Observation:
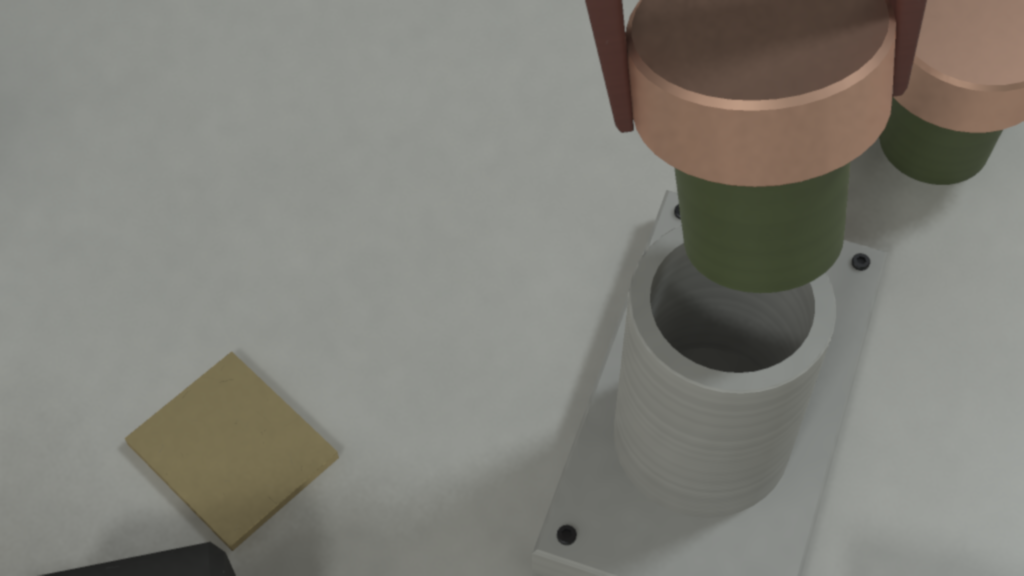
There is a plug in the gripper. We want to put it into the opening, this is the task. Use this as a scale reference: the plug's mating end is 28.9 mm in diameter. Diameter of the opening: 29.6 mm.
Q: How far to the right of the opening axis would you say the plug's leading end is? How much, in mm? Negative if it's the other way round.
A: 2.7
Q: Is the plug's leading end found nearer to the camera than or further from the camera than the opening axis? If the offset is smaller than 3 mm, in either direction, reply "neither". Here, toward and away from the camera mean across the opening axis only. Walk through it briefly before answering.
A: Leading end at [763, 236], opening at [732, 300]
Gap along the axis ≈ 16.4 mm
Pushed straight in, it lands at [751, 286]
Its miss has a component of 17.6 px further from the camera
Scale that way ≈ 4.7 px/mm
Offset = 17.6 / 4.7 = 3.7 mm
=> Further
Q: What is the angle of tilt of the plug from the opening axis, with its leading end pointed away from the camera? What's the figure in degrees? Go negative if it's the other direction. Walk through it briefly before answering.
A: Leading end at [763, 236]
30 mm back along its center line: [760, 98]
If it were straight, that would be at [788, 130]
The difference has a component of 28.9 px further from the camera
At about 5.04 px/mm, that's 28.9 / 5.04 = 5.7 mm
Its upper end leans asin(5.7 / 30) = 11° that way, so its leading end points nearer to the camera
=> -11
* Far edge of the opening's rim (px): [748, 234]
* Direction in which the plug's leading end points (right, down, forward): [0.13, 0.70, 0.70]
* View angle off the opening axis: 32°
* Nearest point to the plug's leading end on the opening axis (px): [743, 250]
